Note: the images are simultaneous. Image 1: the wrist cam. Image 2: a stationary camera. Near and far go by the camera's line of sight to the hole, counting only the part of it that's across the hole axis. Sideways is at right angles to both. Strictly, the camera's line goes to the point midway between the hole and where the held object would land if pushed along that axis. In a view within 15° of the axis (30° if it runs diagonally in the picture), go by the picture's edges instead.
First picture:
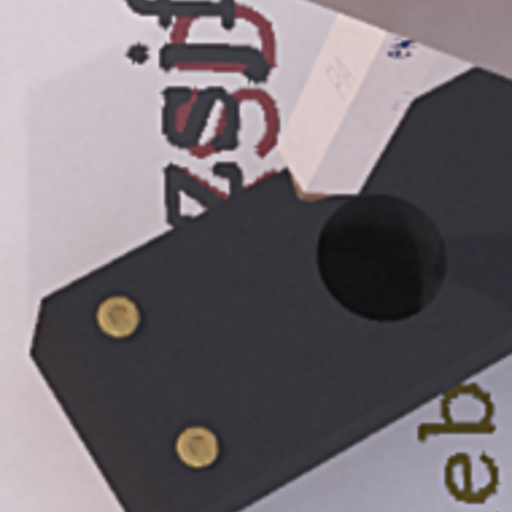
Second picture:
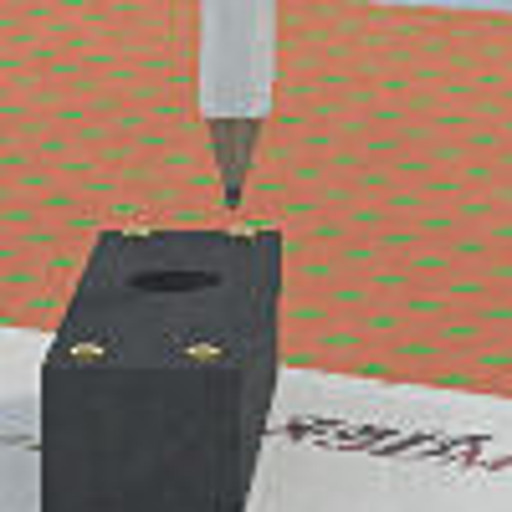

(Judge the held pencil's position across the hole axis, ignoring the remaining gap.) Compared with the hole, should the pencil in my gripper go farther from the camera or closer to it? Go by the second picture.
It should go closer to the camera.
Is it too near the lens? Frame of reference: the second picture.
No
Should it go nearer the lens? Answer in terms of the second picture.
Yes
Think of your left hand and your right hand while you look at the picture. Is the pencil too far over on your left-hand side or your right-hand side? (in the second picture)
It's too far over on the right-hand side.
